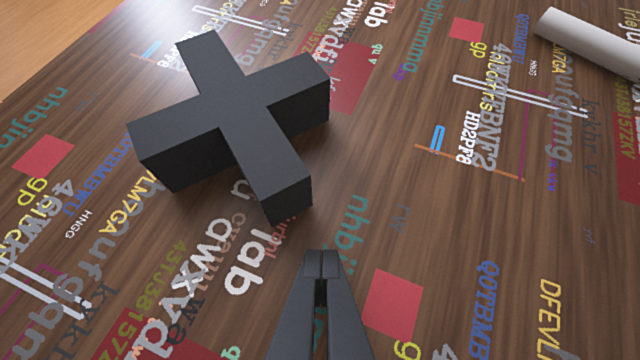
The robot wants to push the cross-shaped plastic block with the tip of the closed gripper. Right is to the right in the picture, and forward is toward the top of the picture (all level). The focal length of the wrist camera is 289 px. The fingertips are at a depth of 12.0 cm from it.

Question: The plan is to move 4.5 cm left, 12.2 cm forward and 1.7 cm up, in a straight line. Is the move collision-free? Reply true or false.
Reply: false
